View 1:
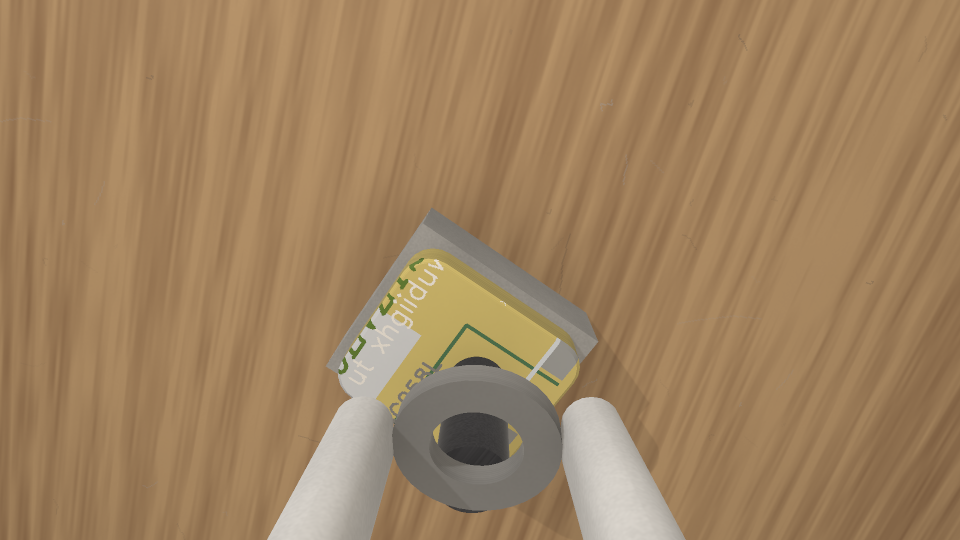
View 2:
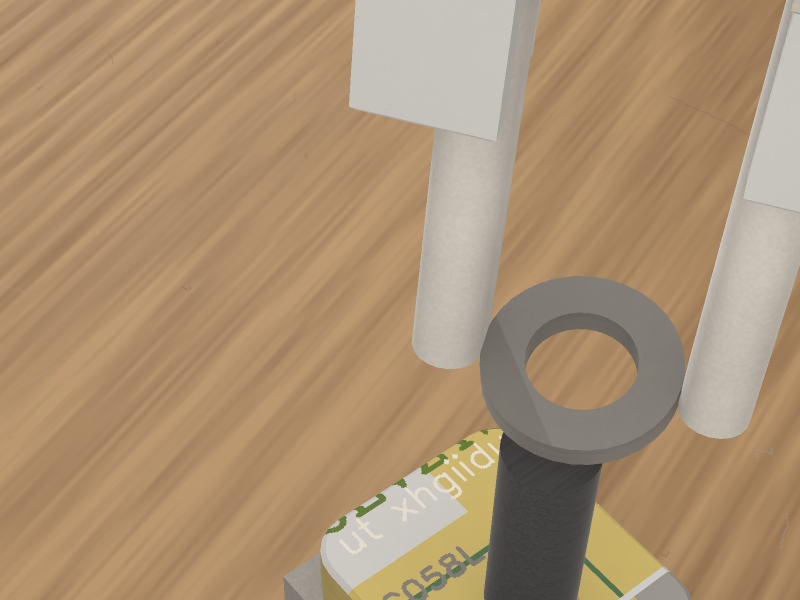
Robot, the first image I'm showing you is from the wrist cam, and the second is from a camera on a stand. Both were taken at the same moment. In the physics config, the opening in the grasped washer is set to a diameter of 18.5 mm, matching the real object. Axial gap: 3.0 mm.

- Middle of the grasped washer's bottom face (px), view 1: [478, 431]
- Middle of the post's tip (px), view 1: [471, 480]
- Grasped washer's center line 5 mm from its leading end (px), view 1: [476, 449]
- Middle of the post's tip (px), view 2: [551, 449]
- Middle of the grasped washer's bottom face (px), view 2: [581, 376]
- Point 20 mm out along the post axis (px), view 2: [563, 369]
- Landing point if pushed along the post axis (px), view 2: [579, 388]
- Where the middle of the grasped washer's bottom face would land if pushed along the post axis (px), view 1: [478, 423]
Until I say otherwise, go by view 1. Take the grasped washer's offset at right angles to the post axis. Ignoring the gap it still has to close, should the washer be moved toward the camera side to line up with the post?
No
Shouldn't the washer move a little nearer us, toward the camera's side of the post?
No
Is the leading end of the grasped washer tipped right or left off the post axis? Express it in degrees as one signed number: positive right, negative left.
2.1
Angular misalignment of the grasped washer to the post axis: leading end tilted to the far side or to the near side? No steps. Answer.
Near side
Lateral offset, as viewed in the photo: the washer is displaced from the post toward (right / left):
Right
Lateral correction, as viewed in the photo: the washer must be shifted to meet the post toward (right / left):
Left
